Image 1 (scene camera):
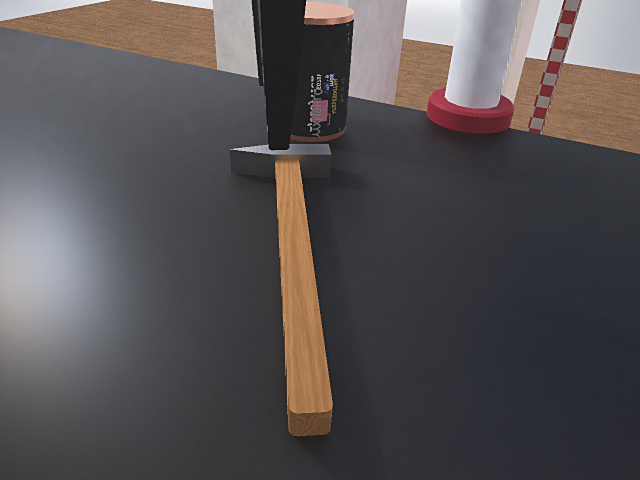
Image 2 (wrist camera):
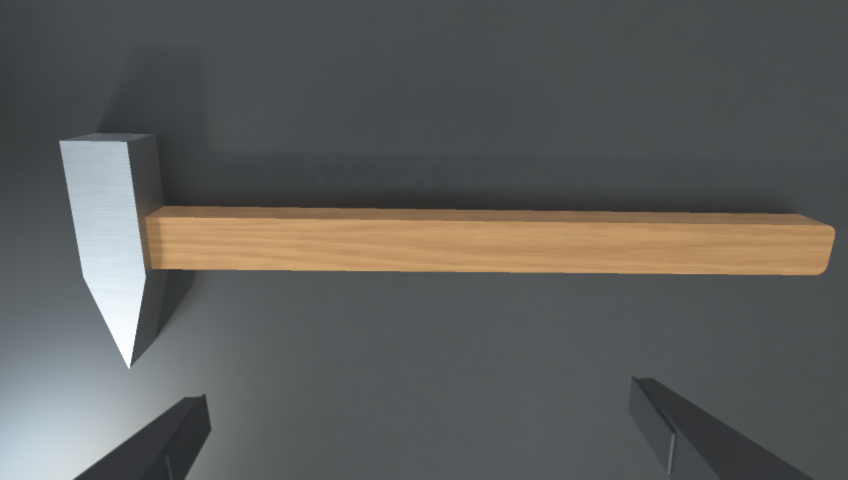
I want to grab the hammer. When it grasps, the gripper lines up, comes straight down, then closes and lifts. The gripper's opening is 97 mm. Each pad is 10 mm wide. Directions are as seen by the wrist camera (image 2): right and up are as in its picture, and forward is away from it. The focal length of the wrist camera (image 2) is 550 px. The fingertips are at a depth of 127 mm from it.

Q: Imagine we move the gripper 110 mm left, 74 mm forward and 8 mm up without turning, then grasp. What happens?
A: It's held firmly, and lifts cleanly.
